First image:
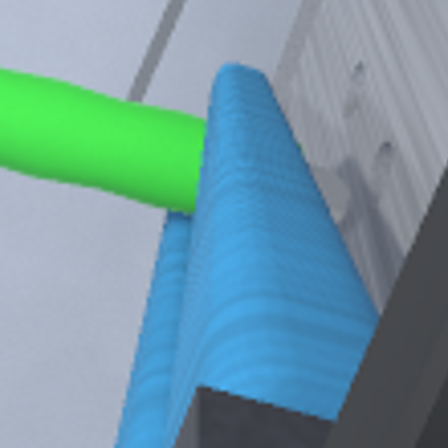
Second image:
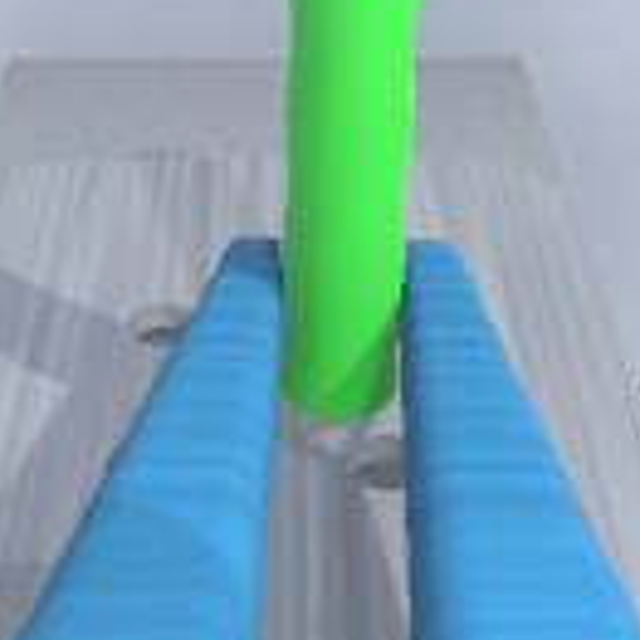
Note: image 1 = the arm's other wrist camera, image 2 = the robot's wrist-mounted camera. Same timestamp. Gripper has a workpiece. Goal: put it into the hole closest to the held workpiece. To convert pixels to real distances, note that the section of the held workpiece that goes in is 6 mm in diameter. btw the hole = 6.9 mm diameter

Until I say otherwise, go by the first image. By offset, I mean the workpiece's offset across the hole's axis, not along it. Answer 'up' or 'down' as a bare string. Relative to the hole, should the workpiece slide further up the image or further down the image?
up
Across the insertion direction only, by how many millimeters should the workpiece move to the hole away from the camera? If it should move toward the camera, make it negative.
-1.6 mm
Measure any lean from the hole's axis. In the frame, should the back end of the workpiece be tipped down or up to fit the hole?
up
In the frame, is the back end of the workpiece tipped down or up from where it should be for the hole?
down
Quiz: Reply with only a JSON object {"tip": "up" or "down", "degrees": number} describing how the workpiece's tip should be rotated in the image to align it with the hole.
{"tip": "down", "degrees": 2}
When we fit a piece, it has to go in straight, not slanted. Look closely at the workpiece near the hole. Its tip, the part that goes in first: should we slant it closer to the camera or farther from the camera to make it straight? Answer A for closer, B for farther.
A
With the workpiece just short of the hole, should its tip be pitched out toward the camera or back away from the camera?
Out toward the camera
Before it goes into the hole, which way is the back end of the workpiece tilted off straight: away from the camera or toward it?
The back end is tilted 5° toward the camera.
